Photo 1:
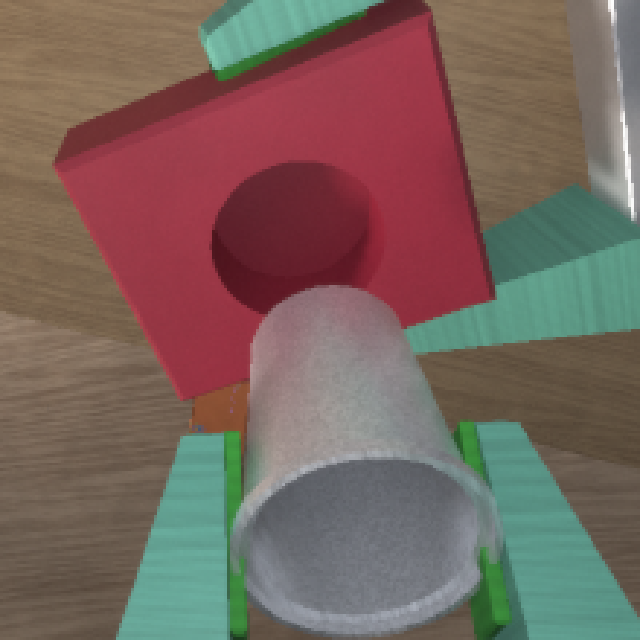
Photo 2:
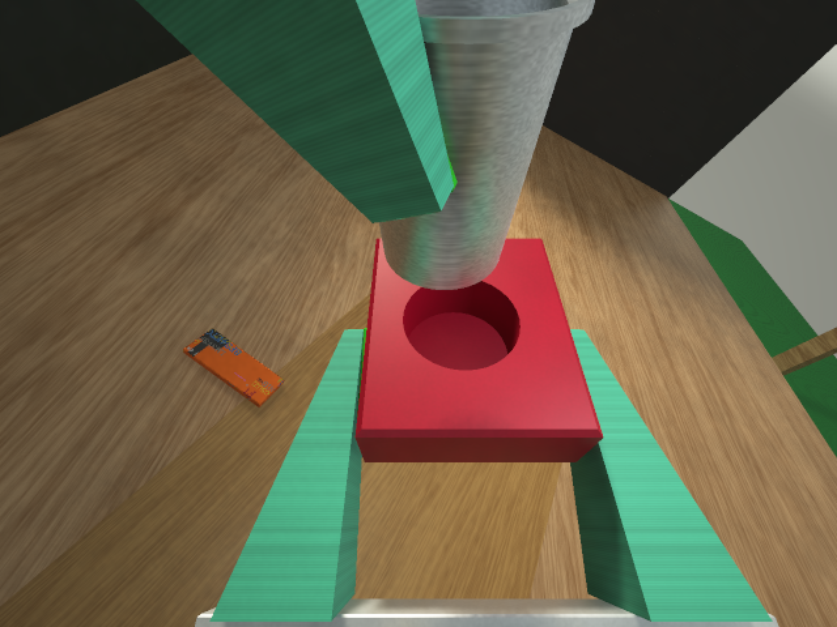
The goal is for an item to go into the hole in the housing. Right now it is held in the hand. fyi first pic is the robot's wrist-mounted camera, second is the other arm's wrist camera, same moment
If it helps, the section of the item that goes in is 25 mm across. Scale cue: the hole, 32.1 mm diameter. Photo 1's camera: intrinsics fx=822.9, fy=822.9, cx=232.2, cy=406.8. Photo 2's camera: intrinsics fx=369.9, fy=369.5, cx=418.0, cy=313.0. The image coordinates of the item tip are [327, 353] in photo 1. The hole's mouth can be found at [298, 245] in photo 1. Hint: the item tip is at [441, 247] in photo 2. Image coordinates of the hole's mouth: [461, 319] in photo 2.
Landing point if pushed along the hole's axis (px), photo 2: [436, 320]
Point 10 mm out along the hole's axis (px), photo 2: [464, 295]
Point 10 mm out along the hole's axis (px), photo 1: [302, 271]
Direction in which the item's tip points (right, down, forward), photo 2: [0.00, 0.62, 0.79]
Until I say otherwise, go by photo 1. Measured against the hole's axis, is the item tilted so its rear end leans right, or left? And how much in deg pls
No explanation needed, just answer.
0°
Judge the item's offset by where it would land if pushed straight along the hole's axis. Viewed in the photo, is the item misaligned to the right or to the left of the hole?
Right
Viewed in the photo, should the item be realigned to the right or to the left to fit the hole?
Left
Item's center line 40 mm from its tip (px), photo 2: [456, 17]
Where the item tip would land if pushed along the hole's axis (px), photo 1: [313, 274]
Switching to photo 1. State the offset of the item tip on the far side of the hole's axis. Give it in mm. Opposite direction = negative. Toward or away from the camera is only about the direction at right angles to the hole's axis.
6
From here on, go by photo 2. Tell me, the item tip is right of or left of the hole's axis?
Left
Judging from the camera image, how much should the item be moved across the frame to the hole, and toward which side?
7 mm toward the right
